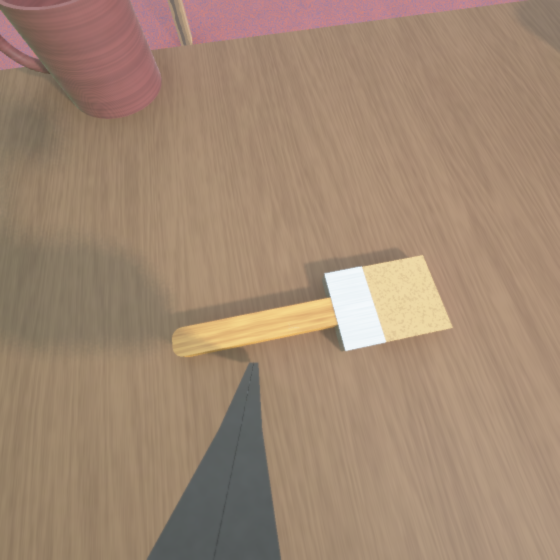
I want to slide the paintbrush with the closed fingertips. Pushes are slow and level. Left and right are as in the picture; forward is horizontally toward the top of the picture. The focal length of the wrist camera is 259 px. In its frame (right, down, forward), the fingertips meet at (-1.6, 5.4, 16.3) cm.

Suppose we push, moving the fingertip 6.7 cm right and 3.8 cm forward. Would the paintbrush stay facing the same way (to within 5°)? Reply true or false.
true

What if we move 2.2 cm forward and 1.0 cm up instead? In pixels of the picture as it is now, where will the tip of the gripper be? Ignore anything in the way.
(253, 329)
